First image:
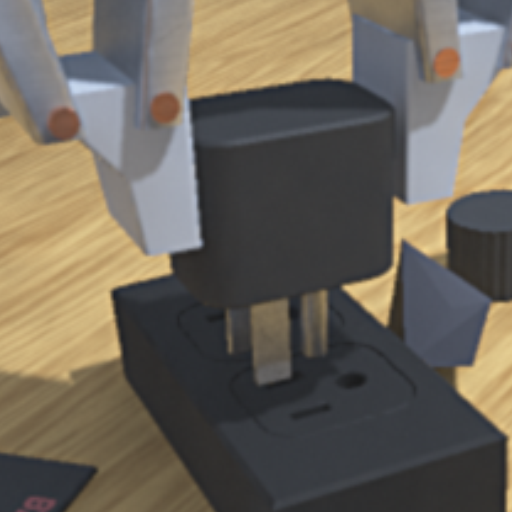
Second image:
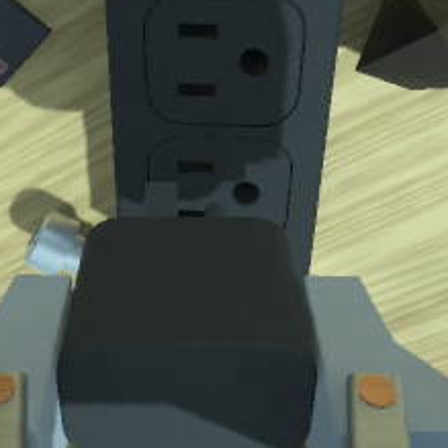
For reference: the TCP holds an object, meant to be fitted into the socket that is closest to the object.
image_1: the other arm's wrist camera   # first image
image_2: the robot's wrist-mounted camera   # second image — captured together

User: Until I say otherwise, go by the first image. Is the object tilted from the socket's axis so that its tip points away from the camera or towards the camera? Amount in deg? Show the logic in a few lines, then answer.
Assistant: Tip at [285, 359]
30 mm back along its center line: [279, 203]
If it were straight, that would be at [271, 205]
The difference has a component of 1.7 px away from the camera
At about 2.3 px/mm, that's 1.7 / 2.3 = 0.7 mm
Its tail end leans asin(0.7 / 30) = 1° that way, so its tip points towards the camera
Final answer: towards, 1°
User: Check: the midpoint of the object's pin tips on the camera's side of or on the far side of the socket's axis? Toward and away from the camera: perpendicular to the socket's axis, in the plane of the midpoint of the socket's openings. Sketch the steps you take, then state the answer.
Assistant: The first image: tip at [285, 359], socket at [321, 387]
The second image: tip at [187, 209], socket at [218, 193]
Let g be the gap along the axis, d the offset away from the first image's camera, and s the offset to the right in the first image
s ≈ -6.3 mm
In the first image it looks 5.5 mm out along the axis: 0.86 g + 0.51 d + 0.01 s = 5.5
In the second image it looks 3.5 mm out along the axis: 0.58 g - 0.75 d + 0.31 s = 3.5
Solving: g = 7.4 mm, d = -1.6 mm
Final answer: camera's side
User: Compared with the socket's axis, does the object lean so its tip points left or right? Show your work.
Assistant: Tip at [285, 359]
30 mm back along its center line: [279, 203]
If it were straight, that would be at [271, 205]
The difference has a component of 7.3 px right
At about 5.89 px/mm, that's 7.3 / 5.89 = 1.2 mm
Its tail end leans asin(1.2 / 30) = 2° that way, so its tip points left
Final answer: left
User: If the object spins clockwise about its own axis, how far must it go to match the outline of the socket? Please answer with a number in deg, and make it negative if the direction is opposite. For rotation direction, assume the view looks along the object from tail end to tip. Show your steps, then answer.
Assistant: Across its tip, its midline runs from [243, 369] to [326, 350]
Matched to the socket, that would run from [243, 369] to [326, 350]
So it's rolled about 0°
Final answer: 0
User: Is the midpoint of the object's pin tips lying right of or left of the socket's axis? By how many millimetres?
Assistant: left, 6.3 mm
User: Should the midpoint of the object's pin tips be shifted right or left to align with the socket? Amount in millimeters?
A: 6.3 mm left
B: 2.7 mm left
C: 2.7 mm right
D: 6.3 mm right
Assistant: D
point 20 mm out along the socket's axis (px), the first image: [314, 290]
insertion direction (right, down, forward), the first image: [0.08, 0.83, 0.56]
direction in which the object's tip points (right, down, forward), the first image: [0.04, 0.84, 0.54]
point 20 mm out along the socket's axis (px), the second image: [217, 255]
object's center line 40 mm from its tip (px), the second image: [186, 370]
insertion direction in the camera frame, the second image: [0.05, -0.47, 0.88]
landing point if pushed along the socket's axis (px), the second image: [188, 189]
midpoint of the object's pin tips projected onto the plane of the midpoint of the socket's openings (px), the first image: [288, 394]
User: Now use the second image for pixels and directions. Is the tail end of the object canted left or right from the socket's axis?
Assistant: right
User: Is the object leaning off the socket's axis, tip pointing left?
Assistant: yes
